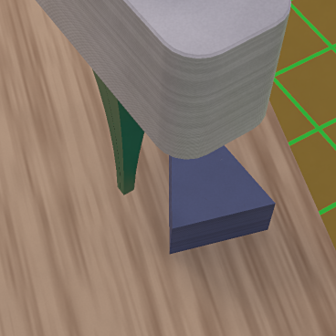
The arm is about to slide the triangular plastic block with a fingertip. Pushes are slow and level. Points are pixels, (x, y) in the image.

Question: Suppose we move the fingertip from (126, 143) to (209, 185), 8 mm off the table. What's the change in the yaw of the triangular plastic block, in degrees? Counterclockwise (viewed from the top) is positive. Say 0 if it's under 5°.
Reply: -21
